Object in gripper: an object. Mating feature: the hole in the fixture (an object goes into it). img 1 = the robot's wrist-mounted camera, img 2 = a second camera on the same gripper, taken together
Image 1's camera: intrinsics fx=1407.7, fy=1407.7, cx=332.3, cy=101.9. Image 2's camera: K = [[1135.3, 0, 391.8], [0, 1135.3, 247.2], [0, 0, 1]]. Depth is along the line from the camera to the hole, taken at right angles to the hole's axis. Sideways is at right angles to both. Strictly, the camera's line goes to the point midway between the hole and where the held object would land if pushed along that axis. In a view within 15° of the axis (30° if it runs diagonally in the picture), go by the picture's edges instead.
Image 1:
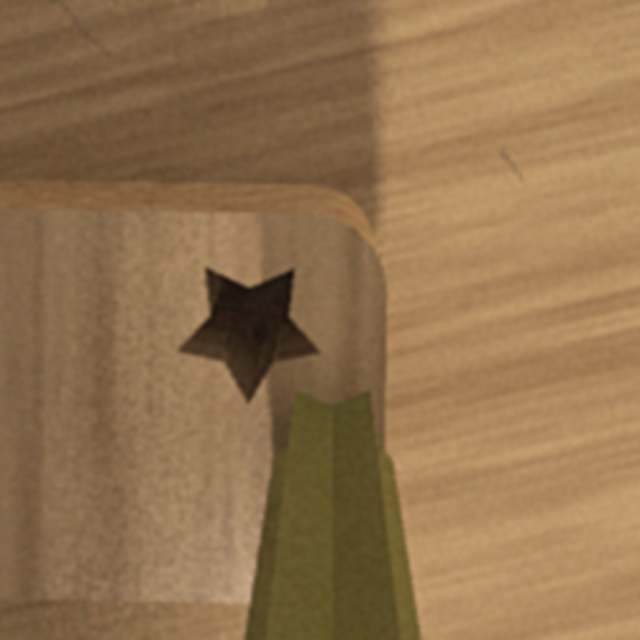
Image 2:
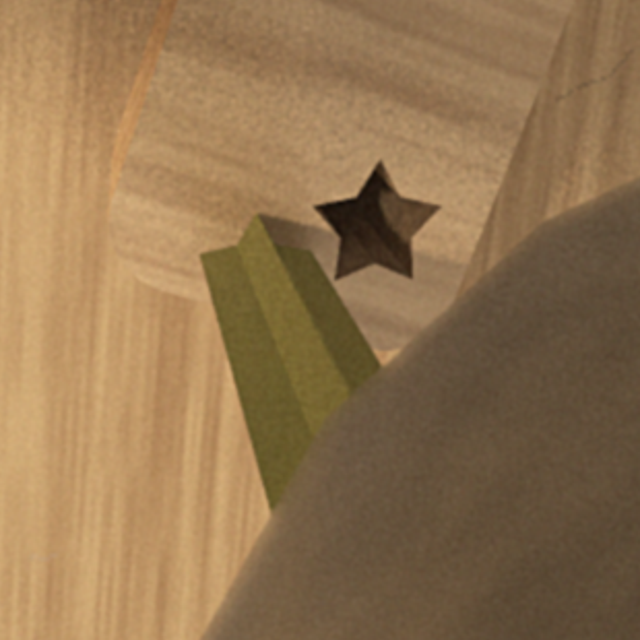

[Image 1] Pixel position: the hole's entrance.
(249, 328)

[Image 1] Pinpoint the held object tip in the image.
(332, 440)

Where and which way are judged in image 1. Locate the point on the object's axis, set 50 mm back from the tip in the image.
(332, 557)

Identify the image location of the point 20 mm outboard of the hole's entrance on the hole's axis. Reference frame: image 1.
(241, 358)

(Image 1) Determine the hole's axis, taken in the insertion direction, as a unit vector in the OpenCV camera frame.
[-0.01, -0.03, 1.00]

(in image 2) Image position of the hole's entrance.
(376, 226)

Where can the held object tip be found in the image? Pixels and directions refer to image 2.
(255, 269)

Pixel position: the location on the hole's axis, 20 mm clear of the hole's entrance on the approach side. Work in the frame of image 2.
(405, 263)

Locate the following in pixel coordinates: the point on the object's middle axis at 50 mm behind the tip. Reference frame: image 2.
(308, 395)

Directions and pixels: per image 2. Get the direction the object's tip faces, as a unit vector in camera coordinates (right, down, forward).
[-0.24, -0.27, 0.93]

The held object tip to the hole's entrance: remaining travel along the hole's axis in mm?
0.3 mm

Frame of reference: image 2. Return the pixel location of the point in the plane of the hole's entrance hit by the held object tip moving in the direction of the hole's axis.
(255, 269)

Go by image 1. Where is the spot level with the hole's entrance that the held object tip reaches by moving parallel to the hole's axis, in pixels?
(332, 439)

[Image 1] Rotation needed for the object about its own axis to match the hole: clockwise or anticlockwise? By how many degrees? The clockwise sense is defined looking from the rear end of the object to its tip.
Clockwise, 1°

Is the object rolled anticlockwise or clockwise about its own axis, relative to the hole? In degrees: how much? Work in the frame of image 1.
Anticlockwise, 1°

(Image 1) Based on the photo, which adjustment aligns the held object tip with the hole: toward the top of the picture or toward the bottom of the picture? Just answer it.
Up

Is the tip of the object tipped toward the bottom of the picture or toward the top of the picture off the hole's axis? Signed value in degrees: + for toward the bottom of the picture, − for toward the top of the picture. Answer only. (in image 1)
1

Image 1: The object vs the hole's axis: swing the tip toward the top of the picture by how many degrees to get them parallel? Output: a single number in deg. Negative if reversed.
1
